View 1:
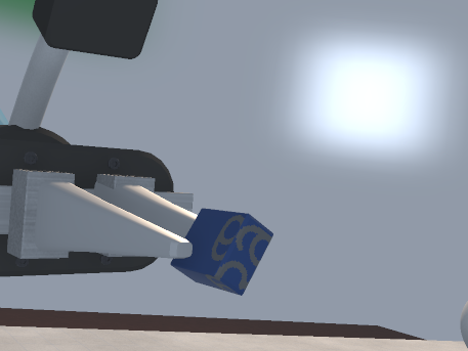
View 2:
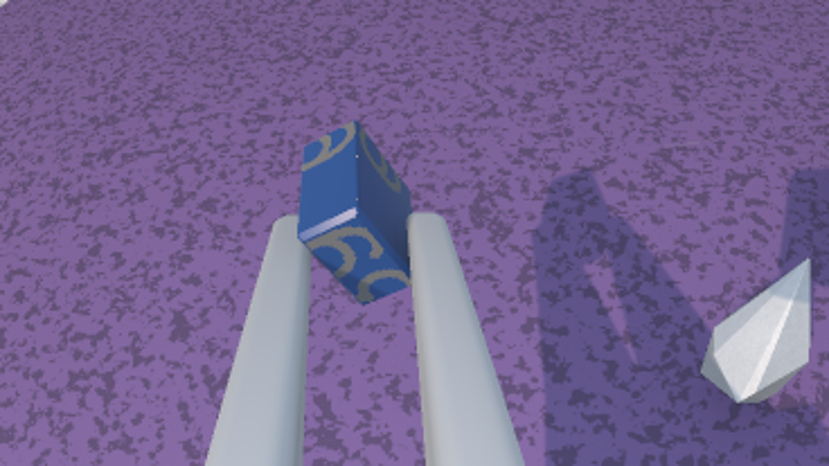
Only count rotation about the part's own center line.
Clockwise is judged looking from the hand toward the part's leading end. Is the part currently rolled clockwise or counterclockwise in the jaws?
Counterclockwise
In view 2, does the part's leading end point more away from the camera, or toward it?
Away
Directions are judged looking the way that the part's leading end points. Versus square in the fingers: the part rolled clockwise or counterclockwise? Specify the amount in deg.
Counterclockwise, 31°
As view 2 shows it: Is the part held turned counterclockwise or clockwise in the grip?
Counterclockwise
